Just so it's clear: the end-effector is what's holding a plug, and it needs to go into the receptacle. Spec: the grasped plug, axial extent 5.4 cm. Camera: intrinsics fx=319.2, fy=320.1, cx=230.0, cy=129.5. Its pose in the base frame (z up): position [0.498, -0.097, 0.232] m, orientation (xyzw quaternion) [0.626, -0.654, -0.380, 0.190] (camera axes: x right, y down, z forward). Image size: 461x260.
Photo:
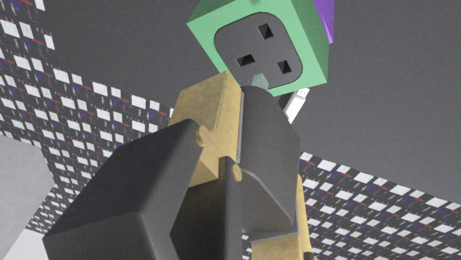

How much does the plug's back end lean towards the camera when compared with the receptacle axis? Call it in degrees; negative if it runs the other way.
-0.8
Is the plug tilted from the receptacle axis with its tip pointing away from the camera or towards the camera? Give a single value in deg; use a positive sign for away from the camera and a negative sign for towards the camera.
-0.8
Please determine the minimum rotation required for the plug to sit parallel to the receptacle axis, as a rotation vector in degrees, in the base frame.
[-1, 1, 0]
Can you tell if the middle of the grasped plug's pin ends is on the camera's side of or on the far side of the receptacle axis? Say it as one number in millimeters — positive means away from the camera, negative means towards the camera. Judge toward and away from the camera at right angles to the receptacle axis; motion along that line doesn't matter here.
5
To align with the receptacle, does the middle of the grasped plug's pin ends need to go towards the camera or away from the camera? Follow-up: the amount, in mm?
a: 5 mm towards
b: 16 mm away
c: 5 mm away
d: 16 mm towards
a
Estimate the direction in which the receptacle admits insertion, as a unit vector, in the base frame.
[0.00, 0.00, -1.00]
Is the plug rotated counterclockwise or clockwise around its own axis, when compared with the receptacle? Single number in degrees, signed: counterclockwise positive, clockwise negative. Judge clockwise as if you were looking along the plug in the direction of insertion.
0.0
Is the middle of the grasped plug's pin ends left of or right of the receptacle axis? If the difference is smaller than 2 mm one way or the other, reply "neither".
Right
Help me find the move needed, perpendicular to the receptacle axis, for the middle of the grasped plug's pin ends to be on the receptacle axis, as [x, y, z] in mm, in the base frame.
[6.4, 2.2, 0.0]
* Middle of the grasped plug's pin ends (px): (254, 101)
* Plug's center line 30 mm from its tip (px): (241, 153)
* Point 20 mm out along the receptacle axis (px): (250, 81)
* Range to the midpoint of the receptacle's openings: 16.6 cm
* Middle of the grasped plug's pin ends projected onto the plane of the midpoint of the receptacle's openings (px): (263, 66)
